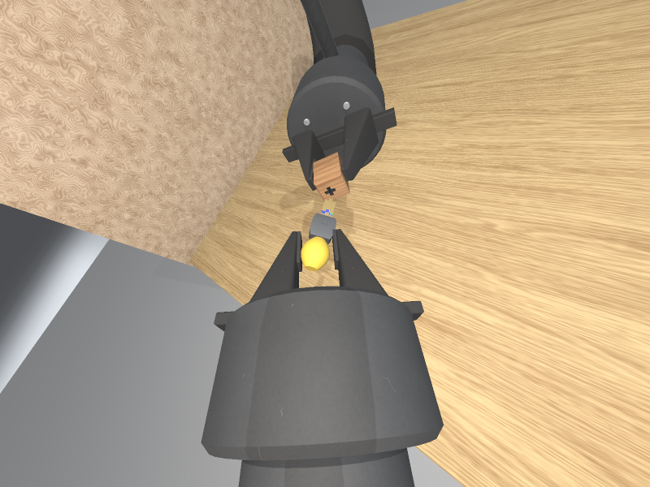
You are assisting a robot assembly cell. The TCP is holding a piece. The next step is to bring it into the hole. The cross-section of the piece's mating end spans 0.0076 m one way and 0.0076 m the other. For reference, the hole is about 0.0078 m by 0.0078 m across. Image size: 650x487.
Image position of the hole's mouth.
[330, 191]

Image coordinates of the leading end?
[330, 202]

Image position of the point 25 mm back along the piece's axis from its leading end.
[321, 232]

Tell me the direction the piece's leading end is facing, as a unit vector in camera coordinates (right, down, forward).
[0.23, -0.86, 0.46]

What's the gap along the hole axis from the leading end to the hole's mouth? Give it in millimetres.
9 mm

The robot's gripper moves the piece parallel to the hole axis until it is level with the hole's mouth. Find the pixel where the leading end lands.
[329, 193]

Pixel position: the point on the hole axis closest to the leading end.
[331, 199]

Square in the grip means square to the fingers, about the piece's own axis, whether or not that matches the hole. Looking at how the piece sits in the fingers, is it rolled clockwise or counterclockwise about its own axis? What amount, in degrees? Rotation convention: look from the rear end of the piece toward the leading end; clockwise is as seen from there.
Unclear from this view: somewhere between 14° clockwise and 13° counterclockwise. I'd look again from closer, or from another side.

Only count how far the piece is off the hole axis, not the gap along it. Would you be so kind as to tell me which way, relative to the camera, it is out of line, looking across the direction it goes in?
Away from the camera

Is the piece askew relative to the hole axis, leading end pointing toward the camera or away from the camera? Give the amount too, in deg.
7° toward

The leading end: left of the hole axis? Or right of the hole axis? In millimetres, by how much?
1 mm left

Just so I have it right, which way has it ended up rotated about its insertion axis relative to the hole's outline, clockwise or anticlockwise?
Clockwise

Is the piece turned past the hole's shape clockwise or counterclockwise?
clockwise

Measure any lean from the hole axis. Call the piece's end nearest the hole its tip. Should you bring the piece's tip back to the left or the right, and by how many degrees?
The left, 17°

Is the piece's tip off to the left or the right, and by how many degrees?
The right, 17°
